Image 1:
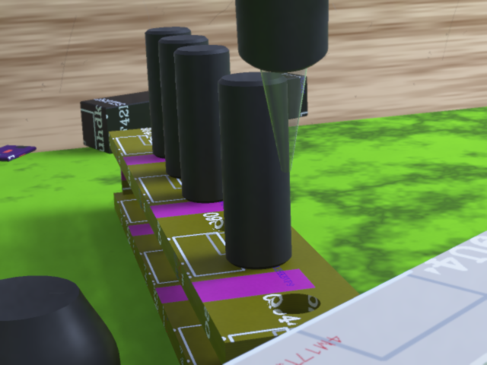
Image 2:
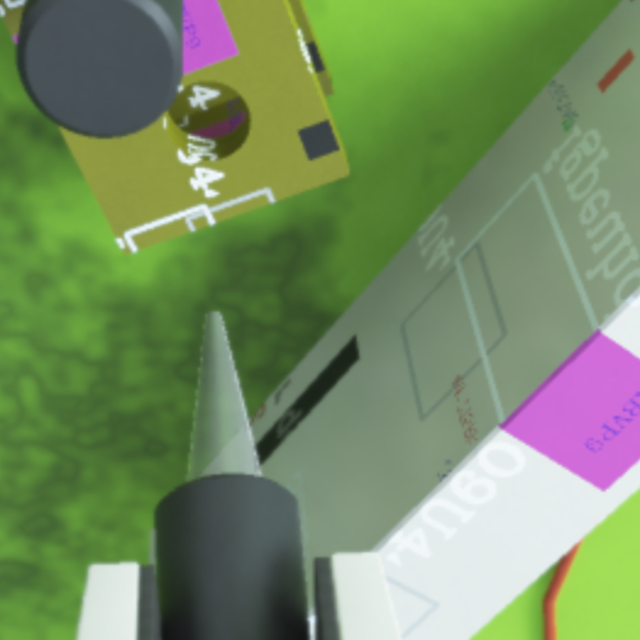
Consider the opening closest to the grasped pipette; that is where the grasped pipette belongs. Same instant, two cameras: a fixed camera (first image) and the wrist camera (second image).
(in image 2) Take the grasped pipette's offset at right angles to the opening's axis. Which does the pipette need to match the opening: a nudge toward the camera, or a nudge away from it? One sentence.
It needs a nudge toward the camera.

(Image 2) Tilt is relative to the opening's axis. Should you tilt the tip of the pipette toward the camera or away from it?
away

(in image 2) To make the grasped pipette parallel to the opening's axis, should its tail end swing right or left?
left
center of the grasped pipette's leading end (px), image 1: (286, 169)
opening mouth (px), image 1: (294, 303)
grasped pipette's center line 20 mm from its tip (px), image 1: (284, 84)
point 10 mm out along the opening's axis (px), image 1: (293, 260)
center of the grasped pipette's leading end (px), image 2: (213, 315)
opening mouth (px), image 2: (208, 121)
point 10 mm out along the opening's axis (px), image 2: (209, 155)
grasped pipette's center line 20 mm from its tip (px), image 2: (222, 454)
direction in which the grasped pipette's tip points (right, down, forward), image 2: [-0.09, -0.88, 0.47]
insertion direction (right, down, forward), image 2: [-0.07, -0.65, 0.76]
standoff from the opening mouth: 33.2 mm
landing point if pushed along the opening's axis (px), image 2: (209, 187)
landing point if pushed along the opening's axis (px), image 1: (290, 322)
